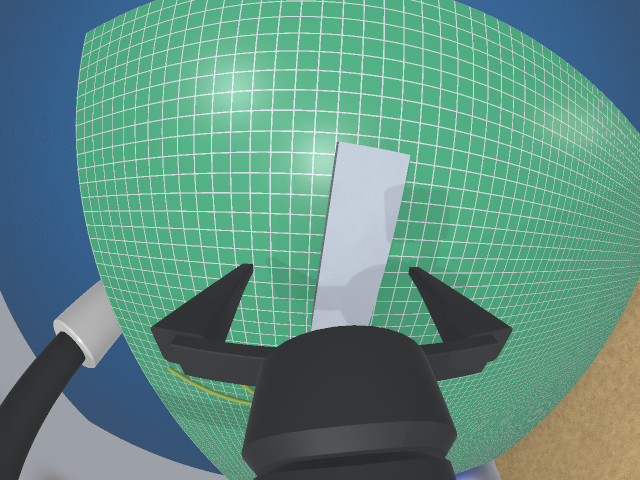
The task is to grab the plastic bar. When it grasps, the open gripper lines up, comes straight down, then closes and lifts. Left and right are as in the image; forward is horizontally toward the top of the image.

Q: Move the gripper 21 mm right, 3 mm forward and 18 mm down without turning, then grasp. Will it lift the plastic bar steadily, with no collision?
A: Yes.
